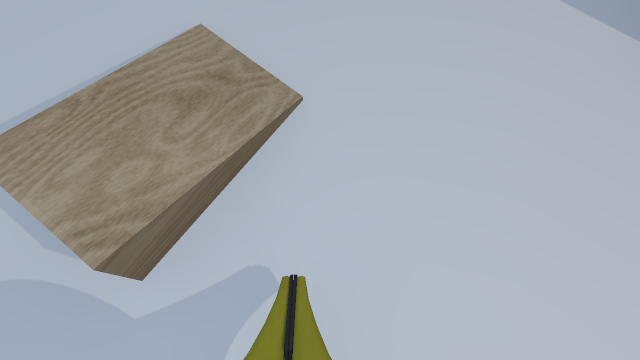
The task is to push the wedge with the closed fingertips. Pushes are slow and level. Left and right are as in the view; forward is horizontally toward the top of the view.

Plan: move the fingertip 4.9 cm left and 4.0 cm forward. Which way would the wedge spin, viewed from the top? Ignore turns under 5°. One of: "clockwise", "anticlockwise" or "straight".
straight
